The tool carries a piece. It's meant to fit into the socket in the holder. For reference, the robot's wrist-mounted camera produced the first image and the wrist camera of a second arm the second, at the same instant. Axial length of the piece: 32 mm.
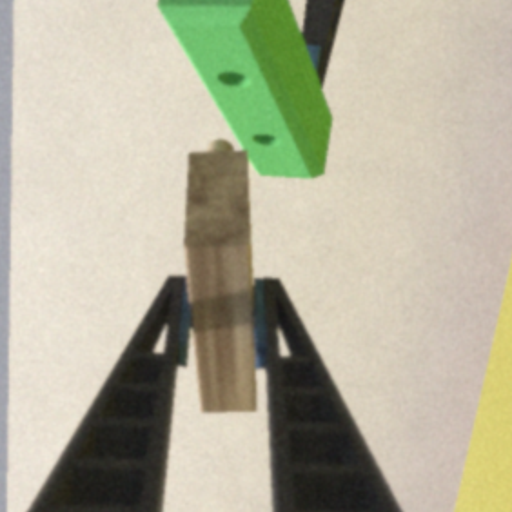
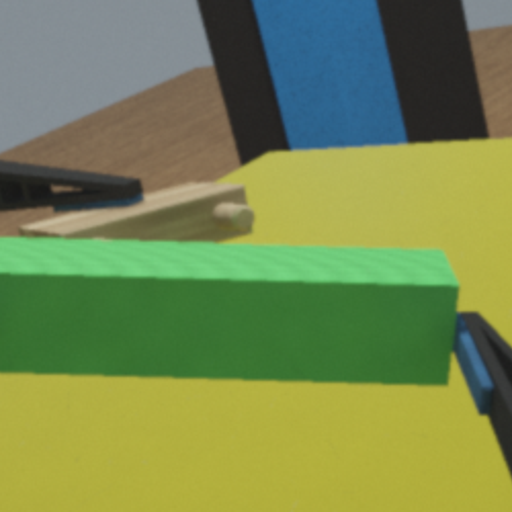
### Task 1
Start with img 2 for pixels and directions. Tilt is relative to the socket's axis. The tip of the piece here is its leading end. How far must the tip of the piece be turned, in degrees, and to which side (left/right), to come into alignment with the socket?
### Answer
27.2 degrees, left
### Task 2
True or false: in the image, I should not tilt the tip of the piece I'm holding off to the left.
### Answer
False
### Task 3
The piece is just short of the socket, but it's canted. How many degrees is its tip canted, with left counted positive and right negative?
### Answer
-27.2°
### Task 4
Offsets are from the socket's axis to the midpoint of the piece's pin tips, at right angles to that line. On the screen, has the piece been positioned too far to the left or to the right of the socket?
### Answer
It has been positioned too far to the left.
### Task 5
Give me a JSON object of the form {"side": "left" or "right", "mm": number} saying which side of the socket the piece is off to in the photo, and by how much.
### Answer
{"side": "left", "mm": 5.5}
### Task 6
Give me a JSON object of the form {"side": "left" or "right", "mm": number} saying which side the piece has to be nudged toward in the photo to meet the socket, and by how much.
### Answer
{"side": "right", "mm": 5.5}
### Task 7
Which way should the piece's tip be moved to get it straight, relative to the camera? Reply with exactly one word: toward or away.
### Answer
away
